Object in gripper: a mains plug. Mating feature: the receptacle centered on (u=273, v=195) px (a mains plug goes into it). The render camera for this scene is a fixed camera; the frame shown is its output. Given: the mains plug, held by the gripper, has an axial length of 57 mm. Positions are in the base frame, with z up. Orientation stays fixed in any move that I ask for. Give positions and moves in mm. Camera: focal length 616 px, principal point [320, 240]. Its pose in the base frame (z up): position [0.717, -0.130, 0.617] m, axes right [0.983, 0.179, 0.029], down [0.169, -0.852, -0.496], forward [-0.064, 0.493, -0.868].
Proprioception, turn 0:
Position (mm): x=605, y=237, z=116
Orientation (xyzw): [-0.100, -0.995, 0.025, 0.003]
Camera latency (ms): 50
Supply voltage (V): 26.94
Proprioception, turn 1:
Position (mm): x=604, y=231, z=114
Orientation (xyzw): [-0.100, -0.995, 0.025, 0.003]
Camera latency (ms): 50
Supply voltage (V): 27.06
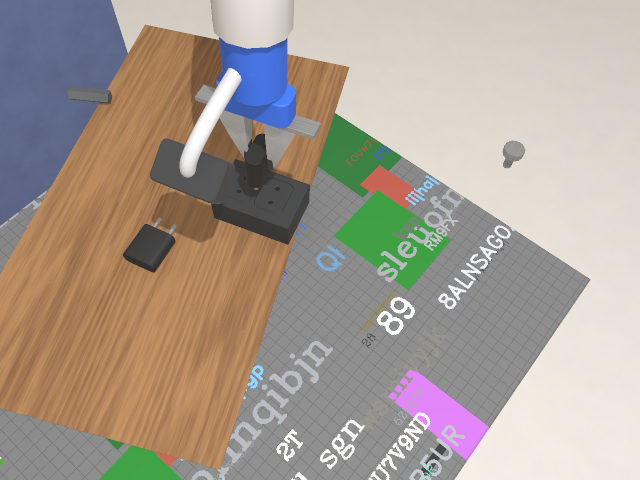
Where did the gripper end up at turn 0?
x=605, y=237, z=116
